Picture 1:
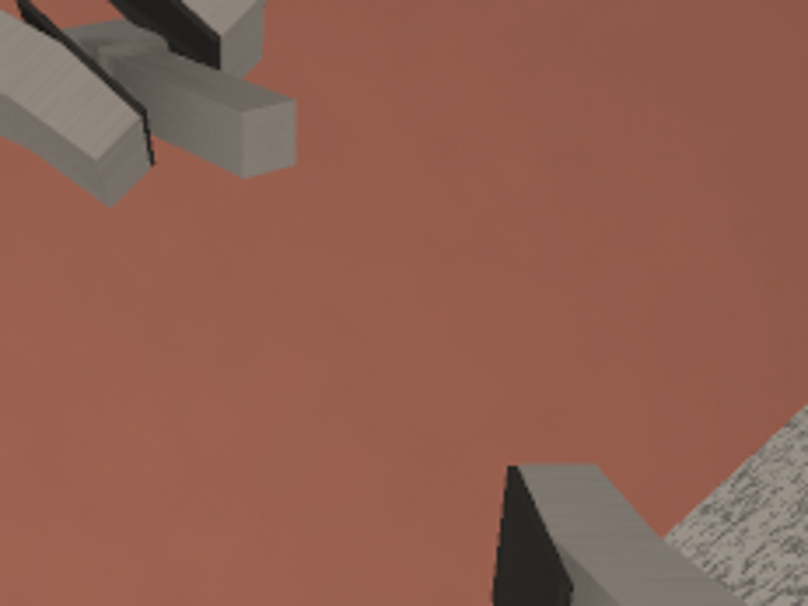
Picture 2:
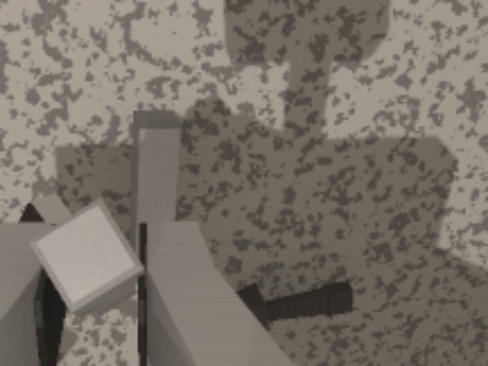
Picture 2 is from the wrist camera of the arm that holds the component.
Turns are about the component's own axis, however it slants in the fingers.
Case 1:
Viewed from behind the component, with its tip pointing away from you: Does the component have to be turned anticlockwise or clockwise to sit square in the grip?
Clockwise
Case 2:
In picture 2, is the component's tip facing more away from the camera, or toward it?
Away
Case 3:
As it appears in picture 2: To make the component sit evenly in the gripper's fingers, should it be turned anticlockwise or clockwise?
Clockwise
